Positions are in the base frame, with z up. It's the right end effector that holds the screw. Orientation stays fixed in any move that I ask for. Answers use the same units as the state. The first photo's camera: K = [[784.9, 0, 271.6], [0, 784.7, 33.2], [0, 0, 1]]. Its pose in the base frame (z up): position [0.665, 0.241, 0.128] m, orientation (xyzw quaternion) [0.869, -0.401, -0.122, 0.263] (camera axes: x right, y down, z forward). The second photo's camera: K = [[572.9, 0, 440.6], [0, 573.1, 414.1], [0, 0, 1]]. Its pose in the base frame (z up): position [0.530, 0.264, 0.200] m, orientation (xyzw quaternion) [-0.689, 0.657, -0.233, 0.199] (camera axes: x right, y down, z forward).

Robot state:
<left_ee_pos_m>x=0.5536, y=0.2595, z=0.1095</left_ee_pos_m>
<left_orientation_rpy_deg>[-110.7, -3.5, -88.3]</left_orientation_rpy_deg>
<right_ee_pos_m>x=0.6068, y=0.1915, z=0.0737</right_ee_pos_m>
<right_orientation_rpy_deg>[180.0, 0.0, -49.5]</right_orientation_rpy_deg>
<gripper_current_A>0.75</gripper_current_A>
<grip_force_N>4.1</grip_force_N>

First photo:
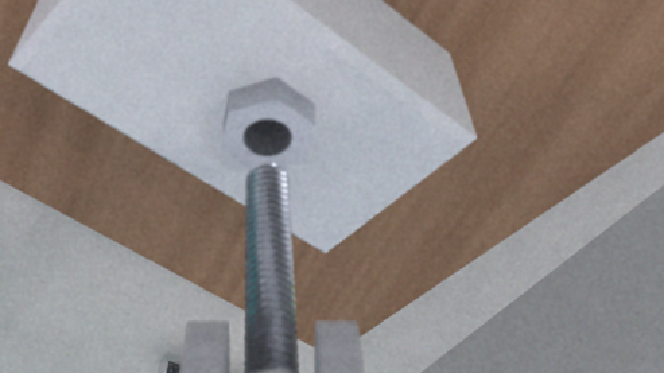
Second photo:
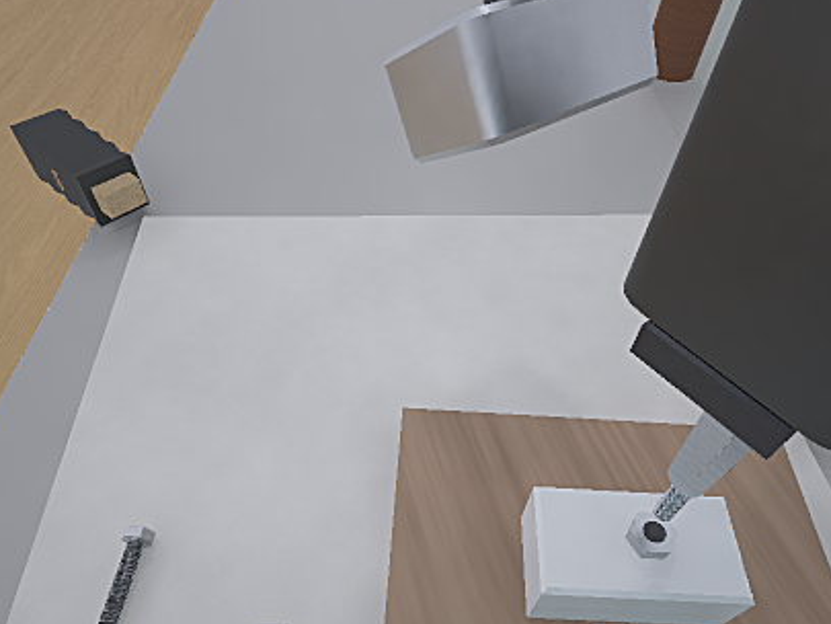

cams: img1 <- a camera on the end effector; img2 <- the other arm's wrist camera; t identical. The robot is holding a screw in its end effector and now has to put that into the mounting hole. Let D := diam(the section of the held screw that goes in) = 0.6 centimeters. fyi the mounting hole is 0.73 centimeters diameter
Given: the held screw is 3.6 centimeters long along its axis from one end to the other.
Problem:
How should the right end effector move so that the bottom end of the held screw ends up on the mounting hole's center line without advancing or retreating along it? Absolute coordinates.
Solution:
x=0.6054, y=0.1903, z=0.0737
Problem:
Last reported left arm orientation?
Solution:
[-110.7, -3.5, -88.3]
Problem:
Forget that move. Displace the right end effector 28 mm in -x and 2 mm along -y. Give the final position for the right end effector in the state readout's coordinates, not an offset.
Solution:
x=0.5788, y=0.1895, z=0.0737
